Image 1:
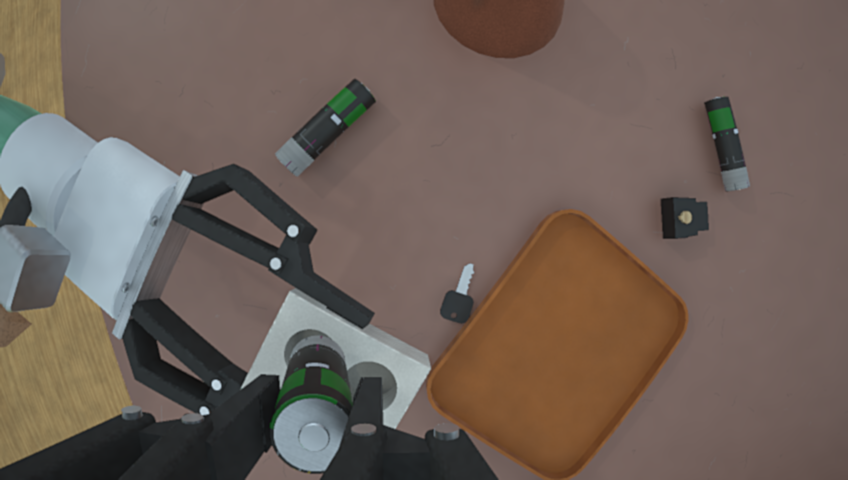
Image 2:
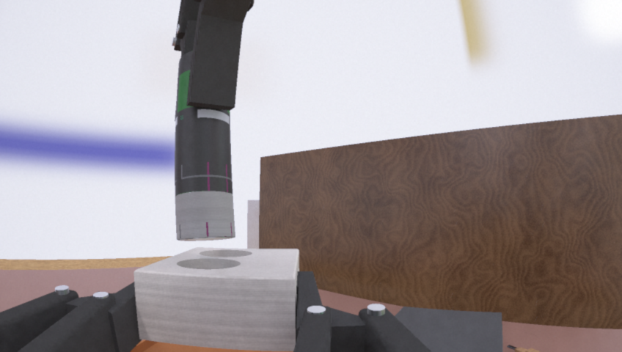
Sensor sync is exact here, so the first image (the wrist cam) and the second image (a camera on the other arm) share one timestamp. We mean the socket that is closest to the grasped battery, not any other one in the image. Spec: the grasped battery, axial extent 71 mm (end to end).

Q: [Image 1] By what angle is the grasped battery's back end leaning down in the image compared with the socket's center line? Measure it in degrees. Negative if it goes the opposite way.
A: -1
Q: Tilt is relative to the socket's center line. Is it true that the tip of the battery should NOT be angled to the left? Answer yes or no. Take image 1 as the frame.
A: yes
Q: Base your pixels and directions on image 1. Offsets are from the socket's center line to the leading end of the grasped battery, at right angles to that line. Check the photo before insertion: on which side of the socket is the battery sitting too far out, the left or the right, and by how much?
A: The right, 4 mm
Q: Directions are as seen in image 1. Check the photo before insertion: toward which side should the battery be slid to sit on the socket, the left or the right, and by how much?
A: The left, 4 mm
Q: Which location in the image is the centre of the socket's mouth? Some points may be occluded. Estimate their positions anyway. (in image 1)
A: (311, 356)
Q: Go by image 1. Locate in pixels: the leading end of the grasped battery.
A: (317, 362)
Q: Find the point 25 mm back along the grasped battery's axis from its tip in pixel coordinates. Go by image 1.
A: (316, 381)
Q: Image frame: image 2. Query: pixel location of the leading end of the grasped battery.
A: (206, 239)
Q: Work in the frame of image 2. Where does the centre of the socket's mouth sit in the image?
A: (208, 263)
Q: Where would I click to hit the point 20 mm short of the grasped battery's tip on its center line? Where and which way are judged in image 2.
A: (203, 183)
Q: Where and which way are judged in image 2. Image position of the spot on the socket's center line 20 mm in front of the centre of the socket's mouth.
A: (207, 204)
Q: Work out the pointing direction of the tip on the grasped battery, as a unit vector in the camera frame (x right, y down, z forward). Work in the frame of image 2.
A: [0.09, 0.97, -0.21]
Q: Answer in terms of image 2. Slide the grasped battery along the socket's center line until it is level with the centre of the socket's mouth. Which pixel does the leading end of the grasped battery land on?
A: (206, 261)
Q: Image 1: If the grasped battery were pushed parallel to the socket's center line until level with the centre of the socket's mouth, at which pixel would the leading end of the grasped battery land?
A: (321, 357)
